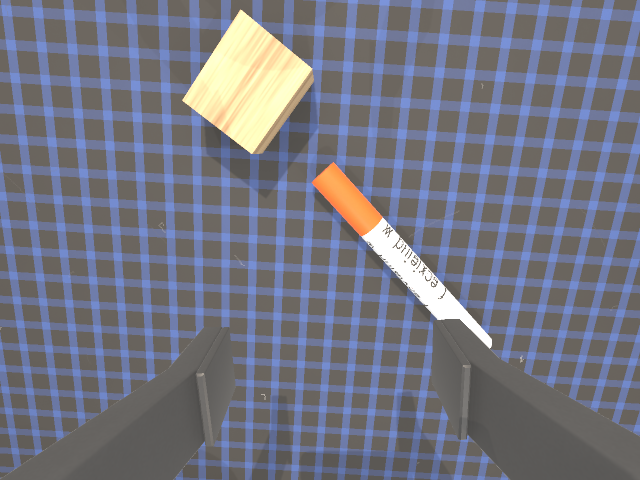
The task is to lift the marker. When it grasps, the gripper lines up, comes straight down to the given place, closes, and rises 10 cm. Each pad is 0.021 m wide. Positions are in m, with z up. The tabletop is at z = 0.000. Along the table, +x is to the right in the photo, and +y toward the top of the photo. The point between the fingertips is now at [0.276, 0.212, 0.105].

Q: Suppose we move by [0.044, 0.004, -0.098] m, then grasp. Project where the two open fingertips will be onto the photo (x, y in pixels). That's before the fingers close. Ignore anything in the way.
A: [350, 258] and [461, 254]

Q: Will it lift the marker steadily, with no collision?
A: Yes

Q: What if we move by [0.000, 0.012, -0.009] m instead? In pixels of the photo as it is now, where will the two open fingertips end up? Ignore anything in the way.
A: [237, 310] and [425, 303]

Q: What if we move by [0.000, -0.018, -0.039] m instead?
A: [257, 344] and [403, 339]

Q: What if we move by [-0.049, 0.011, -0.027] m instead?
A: [122, 292] and [285, 287]

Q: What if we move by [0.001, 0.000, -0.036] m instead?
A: [256, 309] and [409, 304]

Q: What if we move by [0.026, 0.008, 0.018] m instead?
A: [312, 369] and [552, 361]

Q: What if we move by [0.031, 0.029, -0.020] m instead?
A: [331, 253] and [512, 247]

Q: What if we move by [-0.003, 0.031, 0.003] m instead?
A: [214, 266] and [432, 258]

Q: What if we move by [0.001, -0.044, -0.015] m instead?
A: [250, 439] and [414, 434]
